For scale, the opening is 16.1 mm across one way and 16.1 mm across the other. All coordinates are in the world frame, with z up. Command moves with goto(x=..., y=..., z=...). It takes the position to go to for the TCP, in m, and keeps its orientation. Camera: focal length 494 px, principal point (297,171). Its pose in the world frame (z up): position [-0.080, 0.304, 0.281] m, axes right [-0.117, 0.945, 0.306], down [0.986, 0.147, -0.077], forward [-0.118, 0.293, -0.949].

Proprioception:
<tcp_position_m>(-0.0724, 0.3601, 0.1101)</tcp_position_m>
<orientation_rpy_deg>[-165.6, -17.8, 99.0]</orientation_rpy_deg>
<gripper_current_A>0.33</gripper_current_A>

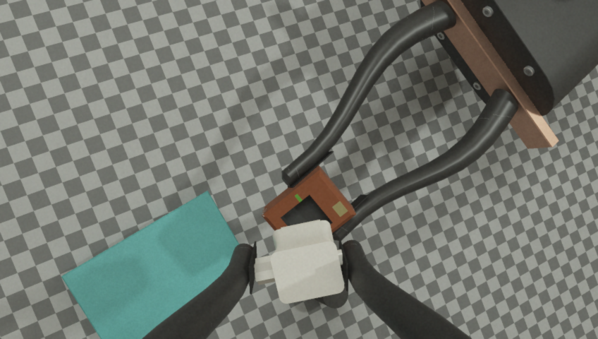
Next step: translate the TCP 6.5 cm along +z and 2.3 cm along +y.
goto(x=-0.0724, y=0.3831, z=0.1751)
